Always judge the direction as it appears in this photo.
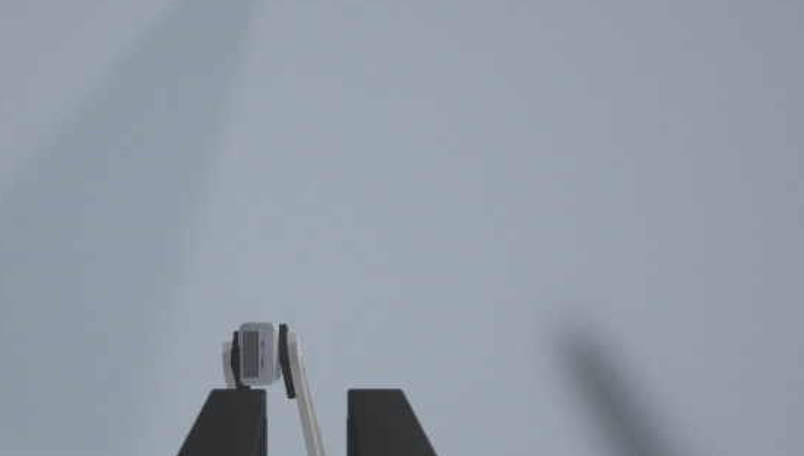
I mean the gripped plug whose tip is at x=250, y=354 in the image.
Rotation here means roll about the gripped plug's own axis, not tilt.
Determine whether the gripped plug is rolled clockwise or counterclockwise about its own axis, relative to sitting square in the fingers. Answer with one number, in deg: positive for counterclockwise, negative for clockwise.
-7
